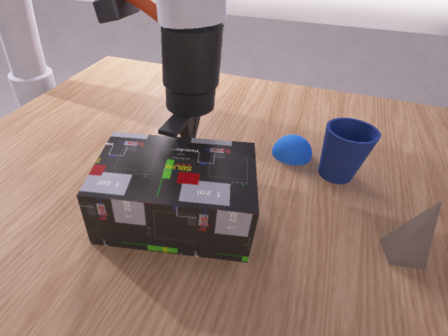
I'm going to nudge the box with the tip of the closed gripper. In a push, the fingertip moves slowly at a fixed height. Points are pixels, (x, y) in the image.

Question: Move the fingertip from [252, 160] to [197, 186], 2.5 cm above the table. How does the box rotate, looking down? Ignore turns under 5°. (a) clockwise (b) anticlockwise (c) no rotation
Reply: a
